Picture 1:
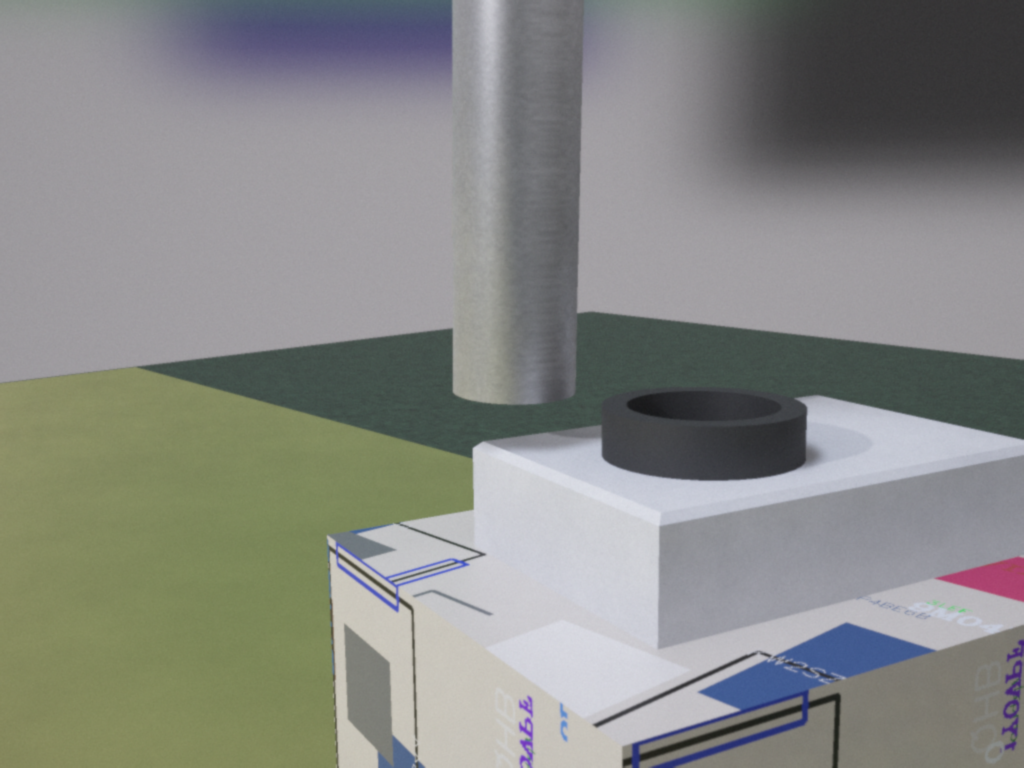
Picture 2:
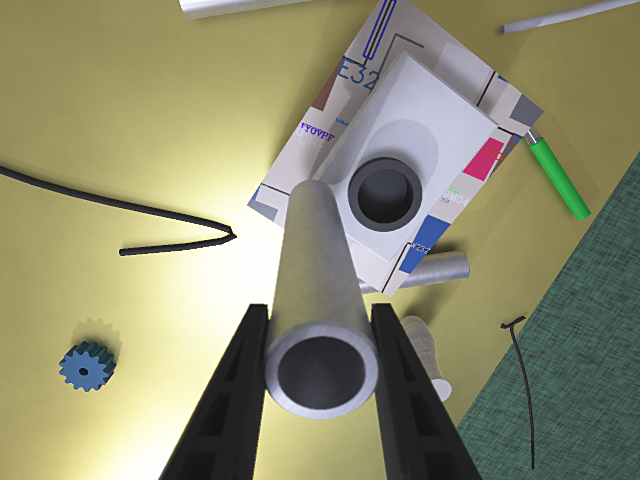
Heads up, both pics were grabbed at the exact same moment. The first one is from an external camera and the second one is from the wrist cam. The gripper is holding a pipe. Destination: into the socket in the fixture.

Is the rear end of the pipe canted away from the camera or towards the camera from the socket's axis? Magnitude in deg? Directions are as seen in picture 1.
2° towards
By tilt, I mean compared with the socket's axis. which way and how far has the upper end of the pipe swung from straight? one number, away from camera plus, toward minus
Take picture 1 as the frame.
-2°
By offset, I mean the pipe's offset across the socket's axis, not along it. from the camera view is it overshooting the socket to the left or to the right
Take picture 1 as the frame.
to the left
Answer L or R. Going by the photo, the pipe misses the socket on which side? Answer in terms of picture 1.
L
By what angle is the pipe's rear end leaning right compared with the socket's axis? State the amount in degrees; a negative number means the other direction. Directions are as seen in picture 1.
1
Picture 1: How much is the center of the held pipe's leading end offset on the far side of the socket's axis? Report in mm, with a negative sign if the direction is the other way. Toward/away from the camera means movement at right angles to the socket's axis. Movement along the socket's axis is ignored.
10.9
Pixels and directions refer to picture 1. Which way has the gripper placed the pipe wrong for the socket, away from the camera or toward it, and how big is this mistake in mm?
Away from the camera, 10.9 mm.
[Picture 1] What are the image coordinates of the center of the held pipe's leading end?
[514, 390]
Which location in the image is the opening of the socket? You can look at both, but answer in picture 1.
[703, 405]
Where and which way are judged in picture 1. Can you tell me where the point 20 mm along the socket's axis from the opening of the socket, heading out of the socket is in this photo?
[705, 299]
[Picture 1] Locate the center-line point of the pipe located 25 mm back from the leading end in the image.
[515, 266]
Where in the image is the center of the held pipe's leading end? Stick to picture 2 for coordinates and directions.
[312, 202]
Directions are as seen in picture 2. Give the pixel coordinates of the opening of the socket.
[385, 196]
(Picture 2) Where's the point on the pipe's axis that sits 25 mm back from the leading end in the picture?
[312, 216]
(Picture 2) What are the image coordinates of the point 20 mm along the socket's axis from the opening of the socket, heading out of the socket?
[391, 206]
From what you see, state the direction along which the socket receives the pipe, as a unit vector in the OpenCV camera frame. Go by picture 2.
[0.00, -0.32, 0.95]
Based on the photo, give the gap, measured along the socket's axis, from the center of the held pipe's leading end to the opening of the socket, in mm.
0.6
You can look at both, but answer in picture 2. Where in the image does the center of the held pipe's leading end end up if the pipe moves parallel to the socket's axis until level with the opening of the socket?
[312, 202]
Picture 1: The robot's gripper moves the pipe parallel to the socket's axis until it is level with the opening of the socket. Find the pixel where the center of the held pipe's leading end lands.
[514, 393]
